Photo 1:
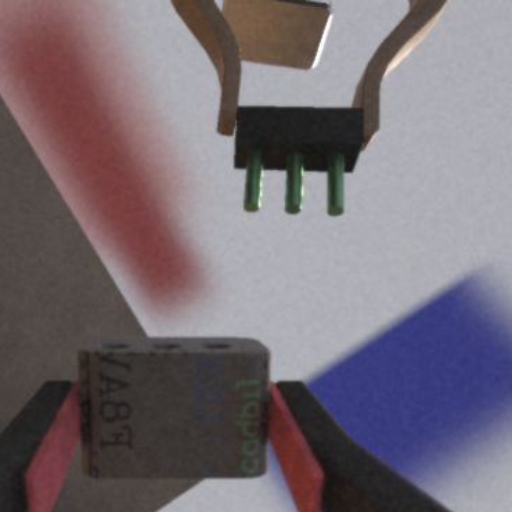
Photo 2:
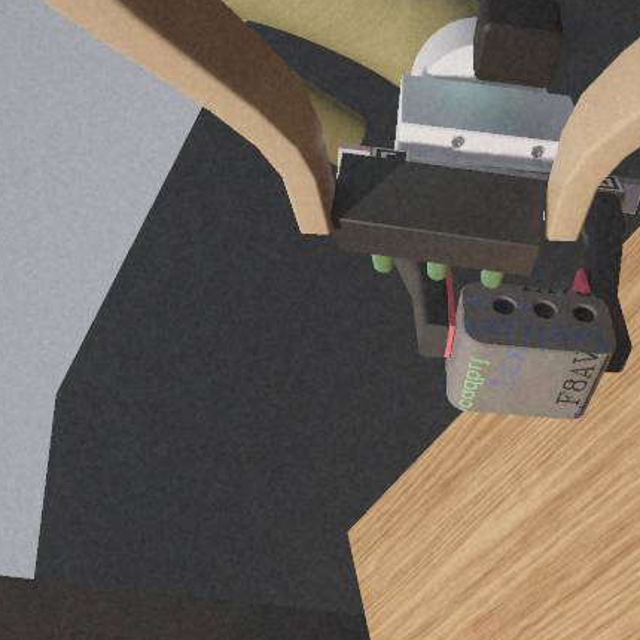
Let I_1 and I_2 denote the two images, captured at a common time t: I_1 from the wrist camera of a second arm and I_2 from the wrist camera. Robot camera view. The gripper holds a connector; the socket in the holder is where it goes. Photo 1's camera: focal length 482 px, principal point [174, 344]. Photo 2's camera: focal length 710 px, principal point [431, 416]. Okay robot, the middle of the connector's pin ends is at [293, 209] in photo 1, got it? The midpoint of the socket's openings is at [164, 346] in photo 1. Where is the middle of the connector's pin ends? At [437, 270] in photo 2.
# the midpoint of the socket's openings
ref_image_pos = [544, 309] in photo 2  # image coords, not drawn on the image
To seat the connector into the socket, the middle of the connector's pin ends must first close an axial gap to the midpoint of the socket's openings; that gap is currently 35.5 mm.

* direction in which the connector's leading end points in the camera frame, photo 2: [0.00, 0.18, 0.98]
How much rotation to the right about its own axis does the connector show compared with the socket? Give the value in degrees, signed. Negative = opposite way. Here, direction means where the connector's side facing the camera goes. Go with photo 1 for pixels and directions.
-6.9
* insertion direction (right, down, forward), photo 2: [-0.13, 0.62, 0.77]
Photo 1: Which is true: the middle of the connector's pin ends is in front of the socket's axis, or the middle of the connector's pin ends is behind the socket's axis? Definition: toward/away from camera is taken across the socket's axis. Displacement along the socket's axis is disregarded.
behind
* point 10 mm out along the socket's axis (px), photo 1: [164, 304]
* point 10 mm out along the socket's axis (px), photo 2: [553, 283]
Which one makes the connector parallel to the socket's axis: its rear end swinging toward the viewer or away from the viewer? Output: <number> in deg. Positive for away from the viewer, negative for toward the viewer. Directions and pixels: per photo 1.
-28.7
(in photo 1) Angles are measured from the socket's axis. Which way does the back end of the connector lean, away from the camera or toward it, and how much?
Away from the camera, 28.7 degrees.
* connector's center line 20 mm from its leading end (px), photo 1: [295, 154]
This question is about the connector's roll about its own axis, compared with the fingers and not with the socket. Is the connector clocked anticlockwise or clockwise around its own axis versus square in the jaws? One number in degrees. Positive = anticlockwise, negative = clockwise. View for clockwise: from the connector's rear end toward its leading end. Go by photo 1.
-6.9
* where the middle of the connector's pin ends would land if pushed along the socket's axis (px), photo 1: [288, 330]
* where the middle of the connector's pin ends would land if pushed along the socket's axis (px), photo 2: [418, 376]
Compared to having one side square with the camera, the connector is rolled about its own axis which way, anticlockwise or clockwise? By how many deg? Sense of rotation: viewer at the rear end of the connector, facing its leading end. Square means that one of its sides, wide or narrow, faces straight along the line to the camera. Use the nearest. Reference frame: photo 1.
anticlockwise, 6.4 deg
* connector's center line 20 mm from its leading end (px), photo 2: [438, 230]
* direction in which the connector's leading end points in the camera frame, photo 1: [-0.12, 0.93, -0.34]
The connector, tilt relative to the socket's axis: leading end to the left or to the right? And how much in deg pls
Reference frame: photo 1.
left, 3.4 deg
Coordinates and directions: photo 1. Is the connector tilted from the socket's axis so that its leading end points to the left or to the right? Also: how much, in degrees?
left, 3.4 deg
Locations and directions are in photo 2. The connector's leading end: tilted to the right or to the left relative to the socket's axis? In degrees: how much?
right, 0.1 deg
